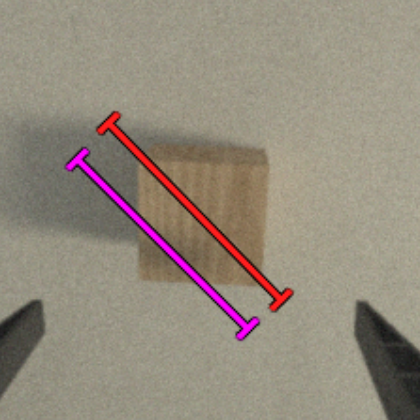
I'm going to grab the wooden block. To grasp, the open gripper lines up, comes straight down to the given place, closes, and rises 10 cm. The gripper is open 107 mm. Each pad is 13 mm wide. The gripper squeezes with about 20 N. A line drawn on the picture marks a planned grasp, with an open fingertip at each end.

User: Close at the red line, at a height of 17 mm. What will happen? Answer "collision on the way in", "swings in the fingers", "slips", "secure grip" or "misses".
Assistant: secure grip
